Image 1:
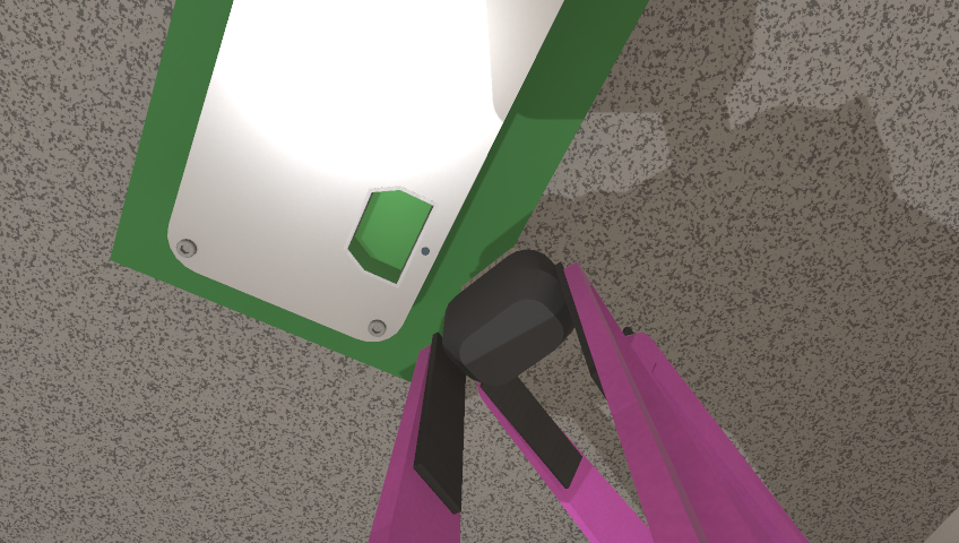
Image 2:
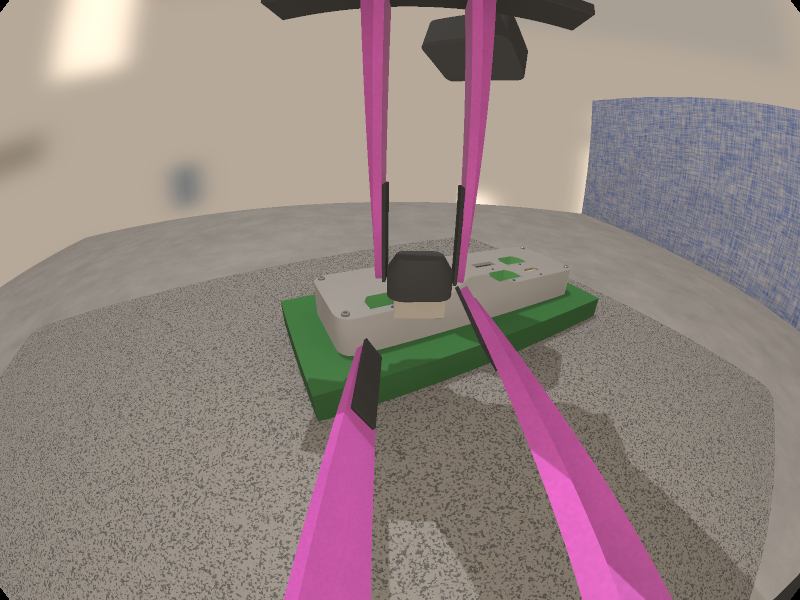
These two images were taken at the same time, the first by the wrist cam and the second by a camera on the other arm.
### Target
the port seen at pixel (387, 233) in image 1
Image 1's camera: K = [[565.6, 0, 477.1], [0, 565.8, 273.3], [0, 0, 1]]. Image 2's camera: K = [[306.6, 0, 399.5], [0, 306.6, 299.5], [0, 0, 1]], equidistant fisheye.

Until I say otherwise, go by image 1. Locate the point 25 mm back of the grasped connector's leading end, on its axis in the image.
(510, 341)

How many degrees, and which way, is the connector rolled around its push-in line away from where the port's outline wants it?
24° clockwise.

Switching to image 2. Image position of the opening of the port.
(384, 299)

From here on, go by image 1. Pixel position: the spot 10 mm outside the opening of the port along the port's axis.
(380, 248)

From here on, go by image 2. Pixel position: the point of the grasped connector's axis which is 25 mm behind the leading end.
(420, 257)

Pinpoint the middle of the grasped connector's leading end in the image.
(417, 311)

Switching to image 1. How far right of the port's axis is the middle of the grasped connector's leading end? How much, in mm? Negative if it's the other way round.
29.0

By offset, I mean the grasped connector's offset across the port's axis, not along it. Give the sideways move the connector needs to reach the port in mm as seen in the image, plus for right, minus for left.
-29.0 mm

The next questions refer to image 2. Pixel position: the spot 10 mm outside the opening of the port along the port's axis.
(384, 281)

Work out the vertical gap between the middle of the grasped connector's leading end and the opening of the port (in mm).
6.9 mm

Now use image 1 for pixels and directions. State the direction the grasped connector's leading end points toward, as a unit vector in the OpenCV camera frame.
[0.00, -0.39, 0.92]

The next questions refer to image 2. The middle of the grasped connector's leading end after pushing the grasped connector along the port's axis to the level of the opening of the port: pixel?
(416, 324)

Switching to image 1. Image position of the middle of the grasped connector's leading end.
(504, 287)

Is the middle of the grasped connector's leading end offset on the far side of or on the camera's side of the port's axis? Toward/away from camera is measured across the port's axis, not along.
far side

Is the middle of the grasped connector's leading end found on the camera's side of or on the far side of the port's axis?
far side

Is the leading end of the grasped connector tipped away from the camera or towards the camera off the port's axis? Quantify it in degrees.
0 degrees

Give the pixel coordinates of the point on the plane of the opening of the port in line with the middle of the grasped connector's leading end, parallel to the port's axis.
(503, 275)

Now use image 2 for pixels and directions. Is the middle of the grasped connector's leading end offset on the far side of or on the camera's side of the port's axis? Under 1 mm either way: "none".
camera's side

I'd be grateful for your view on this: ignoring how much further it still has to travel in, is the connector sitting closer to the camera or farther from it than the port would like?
closer

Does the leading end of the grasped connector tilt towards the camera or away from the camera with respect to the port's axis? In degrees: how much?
0 degrees
